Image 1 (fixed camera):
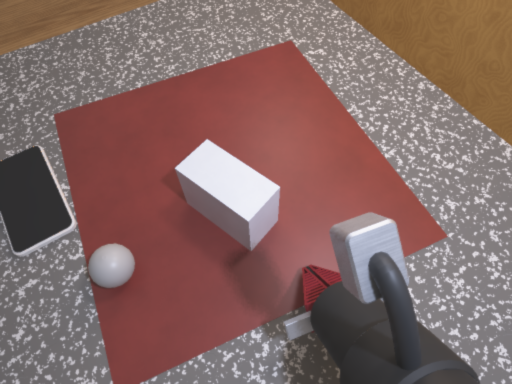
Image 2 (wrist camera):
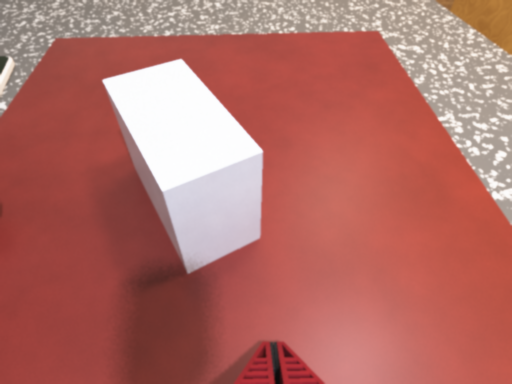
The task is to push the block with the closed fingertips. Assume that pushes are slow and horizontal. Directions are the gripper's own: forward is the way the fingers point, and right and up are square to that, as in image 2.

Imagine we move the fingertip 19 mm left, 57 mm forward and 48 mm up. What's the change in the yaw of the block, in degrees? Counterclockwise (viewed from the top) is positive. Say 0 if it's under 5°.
8
